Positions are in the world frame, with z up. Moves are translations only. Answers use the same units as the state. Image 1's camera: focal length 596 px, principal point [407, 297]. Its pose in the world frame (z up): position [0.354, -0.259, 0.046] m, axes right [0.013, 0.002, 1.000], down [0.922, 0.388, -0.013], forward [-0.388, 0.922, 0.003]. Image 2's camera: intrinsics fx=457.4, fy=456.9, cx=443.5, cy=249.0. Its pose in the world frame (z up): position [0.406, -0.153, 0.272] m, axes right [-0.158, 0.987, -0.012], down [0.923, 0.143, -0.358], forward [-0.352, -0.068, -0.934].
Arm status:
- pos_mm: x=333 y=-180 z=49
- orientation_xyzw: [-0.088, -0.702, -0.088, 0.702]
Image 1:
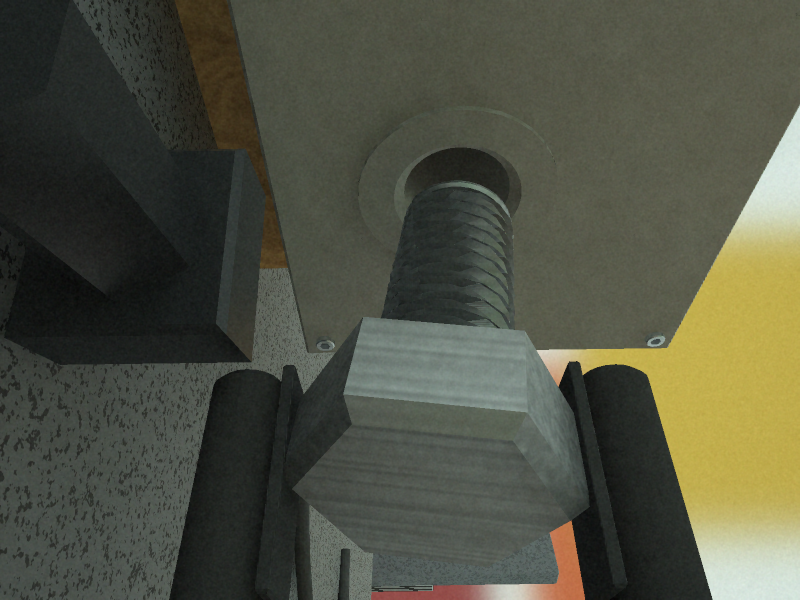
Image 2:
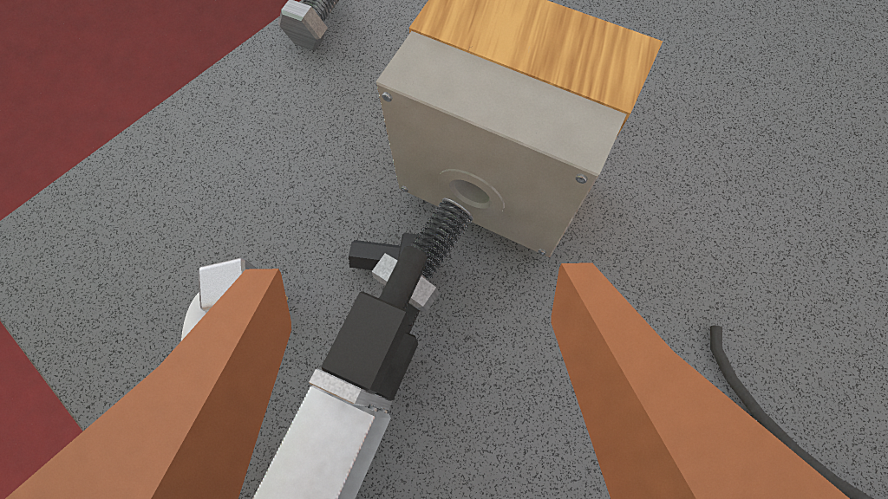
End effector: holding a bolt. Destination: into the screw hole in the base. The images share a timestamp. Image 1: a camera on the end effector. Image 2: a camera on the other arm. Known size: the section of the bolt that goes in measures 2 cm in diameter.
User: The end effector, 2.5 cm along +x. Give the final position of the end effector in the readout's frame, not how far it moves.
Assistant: x=358 y=-180 z=49

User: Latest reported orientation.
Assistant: [-0.088, -0.702, -0.088, 0.702]
